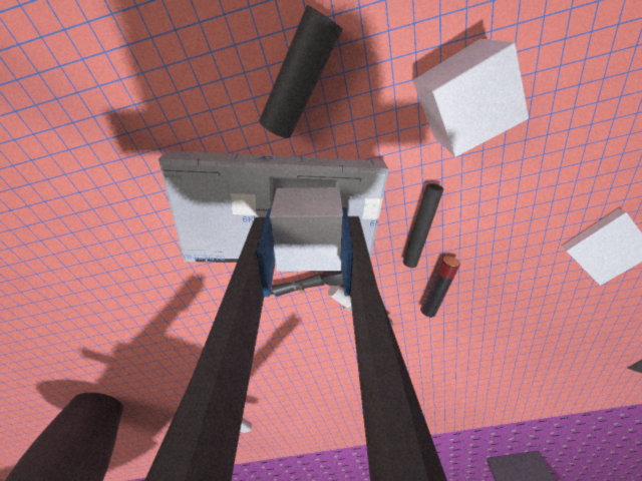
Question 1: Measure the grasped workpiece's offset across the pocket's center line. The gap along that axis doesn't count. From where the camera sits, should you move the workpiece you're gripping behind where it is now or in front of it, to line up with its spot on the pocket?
In front
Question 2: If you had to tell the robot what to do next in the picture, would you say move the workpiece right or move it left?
I'd say move it left.
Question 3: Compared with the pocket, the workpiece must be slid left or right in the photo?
Left
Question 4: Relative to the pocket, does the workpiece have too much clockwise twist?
No.
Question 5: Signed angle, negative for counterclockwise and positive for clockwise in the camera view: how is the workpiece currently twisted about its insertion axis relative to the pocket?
-4.2°
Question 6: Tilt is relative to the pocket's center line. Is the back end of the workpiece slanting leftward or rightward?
It slants leftward.
